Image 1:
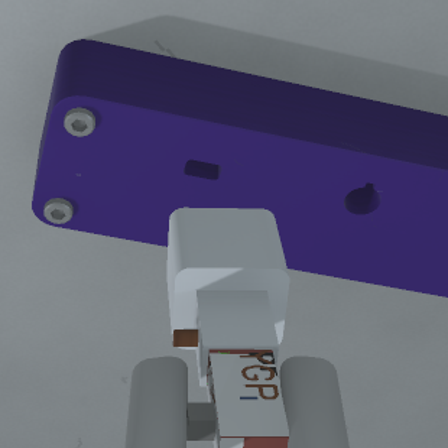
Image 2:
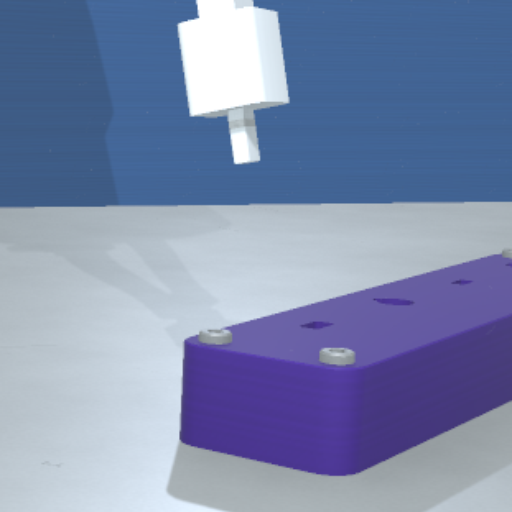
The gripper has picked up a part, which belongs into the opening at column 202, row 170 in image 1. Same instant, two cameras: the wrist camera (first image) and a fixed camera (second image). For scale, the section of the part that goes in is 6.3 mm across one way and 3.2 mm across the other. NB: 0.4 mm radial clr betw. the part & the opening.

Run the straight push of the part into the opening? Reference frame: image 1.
Not yet. Tilt the part's rear end 3.8° to the left and 12.2° further from the camera, pivoting on its tip. Twist it 11.0° clockwise, as seen from its rear end. Move the part 2 mm to the left and 15 mm further from the camera. Then slide it straight in.
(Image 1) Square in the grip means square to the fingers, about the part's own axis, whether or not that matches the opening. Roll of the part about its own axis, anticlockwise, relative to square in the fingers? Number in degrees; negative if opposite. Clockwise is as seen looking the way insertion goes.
-3.8
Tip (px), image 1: (215, 215)
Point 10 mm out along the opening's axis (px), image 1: (203, 204)
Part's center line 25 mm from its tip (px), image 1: (228, 301)
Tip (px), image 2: (247, 162)
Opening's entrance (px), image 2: (316, 325)
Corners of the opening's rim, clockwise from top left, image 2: (297, 326), (316, 320), (335, 323), (317, 329)
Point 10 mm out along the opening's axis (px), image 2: (320, 272)
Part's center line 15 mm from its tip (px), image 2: (236, 83)
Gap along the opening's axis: 30 mm
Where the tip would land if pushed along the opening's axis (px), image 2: (238, 316)
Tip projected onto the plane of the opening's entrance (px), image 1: (211, 107)
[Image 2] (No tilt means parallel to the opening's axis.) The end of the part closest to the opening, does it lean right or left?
It leans right.
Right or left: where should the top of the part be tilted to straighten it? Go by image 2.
right
